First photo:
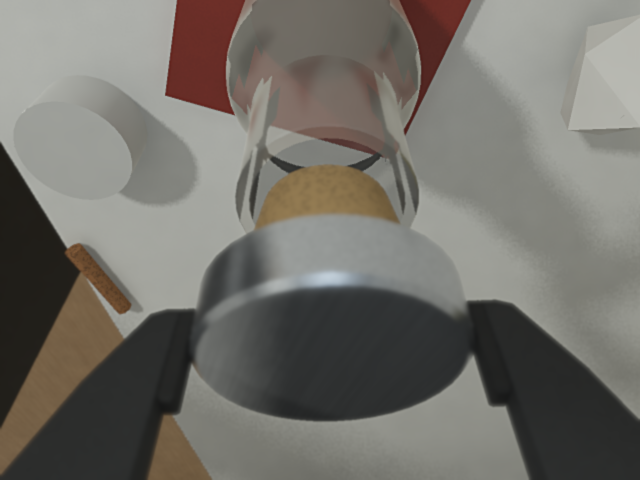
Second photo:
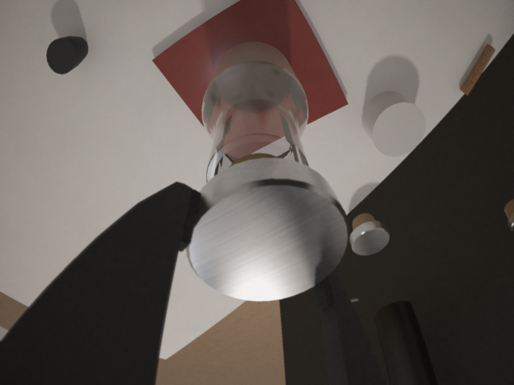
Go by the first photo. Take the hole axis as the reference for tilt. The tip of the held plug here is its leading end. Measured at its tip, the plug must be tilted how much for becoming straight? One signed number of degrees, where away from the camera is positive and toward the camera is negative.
+7°
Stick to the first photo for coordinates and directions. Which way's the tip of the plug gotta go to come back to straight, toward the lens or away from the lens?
Away
